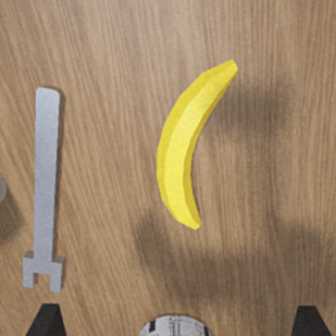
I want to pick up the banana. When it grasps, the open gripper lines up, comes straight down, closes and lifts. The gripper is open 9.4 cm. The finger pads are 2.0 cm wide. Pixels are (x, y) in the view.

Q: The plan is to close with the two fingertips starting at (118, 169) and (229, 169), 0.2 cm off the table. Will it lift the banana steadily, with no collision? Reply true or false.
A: true
